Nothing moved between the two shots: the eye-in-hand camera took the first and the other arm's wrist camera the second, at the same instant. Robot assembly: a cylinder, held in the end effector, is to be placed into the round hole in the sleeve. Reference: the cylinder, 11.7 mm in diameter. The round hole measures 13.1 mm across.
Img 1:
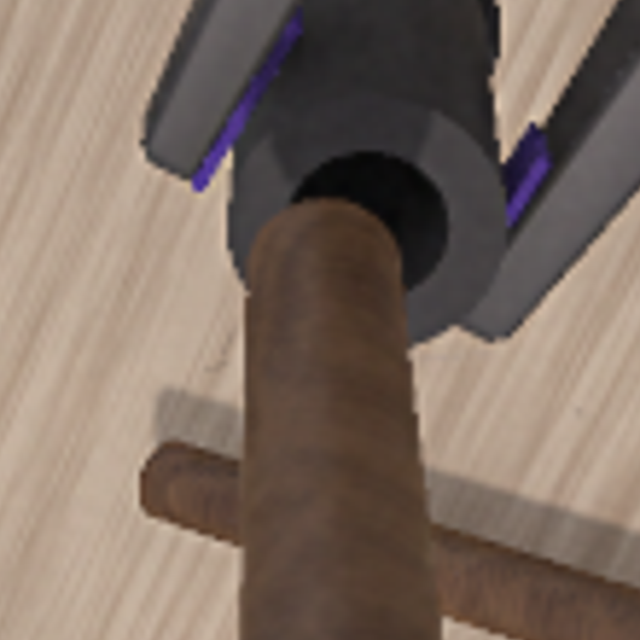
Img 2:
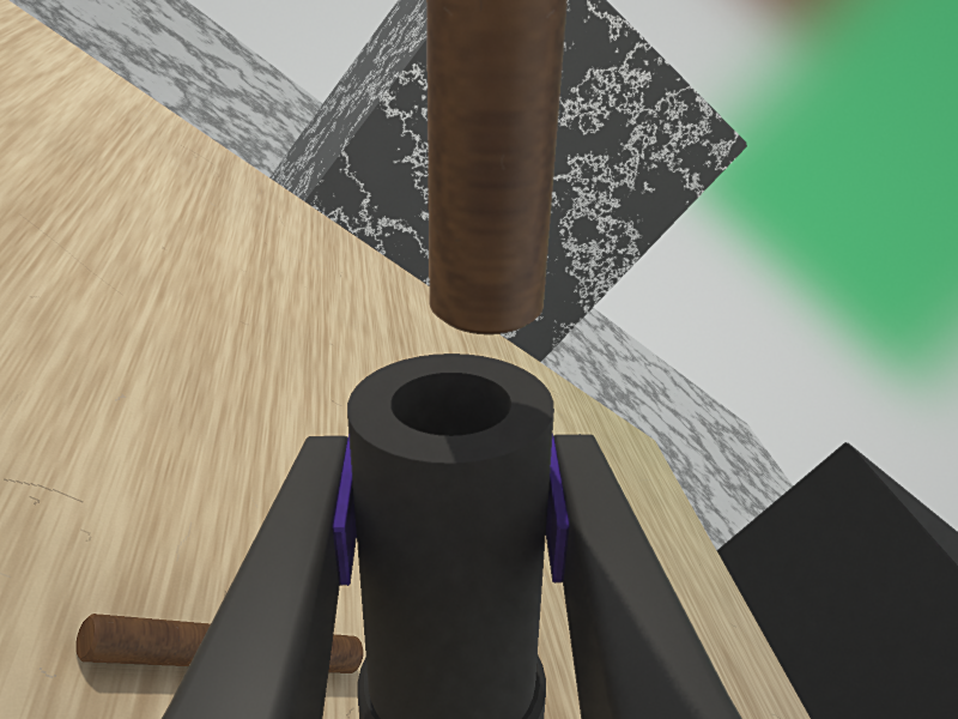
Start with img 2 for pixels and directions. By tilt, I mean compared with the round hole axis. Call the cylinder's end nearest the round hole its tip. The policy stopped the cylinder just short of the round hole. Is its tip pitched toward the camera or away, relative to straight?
Its tip is pitched away from the camera.
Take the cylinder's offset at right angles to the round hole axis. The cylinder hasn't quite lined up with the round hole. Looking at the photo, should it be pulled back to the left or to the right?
It should be pulled back to the left.
